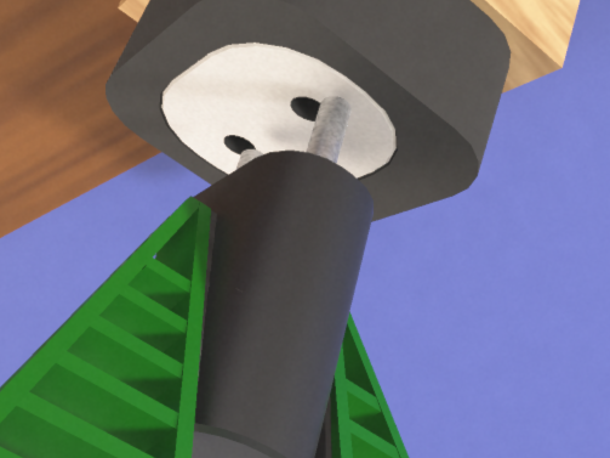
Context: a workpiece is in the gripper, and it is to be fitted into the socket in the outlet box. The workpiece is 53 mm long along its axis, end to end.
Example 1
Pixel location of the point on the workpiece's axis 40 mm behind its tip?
(217, 372)
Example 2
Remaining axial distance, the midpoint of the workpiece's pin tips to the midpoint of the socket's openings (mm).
2.7 mm
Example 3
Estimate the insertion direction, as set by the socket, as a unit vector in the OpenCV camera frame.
[0.36, -0.84, 0.41]
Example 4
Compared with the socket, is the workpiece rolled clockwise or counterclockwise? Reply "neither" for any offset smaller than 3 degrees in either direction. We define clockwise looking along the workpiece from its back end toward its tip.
neither
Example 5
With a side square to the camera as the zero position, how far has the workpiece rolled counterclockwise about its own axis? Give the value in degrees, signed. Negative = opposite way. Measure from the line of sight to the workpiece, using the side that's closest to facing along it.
-28.4
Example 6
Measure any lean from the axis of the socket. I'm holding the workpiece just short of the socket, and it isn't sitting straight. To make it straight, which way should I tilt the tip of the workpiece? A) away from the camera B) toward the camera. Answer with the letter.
B
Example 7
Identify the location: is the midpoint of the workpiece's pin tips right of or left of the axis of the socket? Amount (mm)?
Right, 3.2 mm
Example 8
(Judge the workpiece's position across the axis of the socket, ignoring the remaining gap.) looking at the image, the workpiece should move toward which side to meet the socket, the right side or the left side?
the left side
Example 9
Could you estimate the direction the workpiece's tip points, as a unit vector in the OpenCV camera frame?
[0.28, -0.80, 0.52]
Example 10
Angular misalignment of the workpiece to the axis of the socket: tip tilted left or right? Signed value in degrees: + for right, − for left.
-3.2
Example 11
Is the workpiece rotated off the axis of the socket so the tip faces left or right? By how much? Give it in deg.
Left, 3.2 degrees
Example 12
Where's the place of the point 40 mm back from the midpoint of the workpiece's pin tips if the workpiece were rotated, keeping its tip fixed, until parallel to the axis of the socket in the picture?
(194, 378)
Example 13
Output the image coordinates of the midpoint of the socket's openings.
(272, 128)
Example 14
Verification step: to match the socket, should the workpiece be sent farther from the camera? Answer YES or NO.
YES
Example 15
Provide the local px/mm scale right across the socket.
6.5
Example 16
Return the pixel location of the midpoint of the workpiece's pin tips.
(293, 131)
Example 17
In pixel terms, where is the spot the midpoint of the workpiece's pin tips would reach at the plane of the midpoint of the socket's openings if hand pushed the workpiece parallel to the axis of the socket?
(299, 117)
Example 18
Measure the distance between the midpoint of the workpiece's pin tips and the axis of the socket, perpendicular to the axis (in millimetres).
6.6 mm
